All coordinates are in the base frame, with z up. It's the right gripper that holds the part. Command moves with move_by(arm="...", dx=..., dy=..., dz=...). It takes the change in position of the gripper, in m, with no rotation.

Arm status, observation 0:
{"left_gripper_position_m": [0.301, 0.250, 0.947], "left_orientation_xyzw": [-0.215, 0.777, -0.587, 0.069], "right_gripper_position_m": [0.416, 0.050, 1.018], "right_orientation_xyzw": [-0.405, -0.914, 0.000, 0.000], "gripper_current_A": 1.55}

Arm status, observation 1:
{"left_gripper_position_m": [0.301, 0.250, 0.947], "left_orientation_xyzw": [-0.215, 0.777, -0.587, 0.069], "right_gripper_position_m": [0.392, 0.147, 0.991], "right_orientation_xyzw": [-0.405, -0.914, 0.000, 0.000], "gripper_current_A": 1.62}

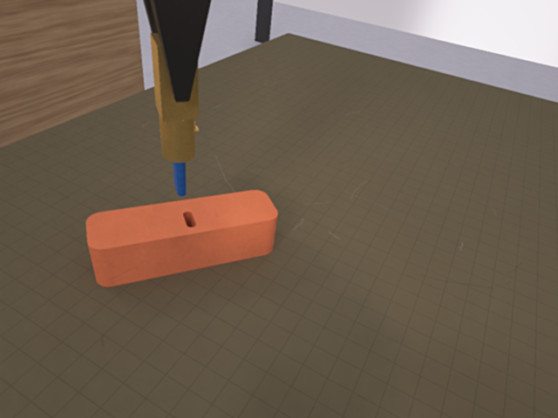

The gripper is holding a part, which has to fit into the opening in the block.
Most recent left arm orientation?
[-0.215, 0.777, -0.587, 0.069]
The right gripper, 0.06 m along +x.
move_by(arm="right", dx=0.060, dy=0.000, dz=0.000)
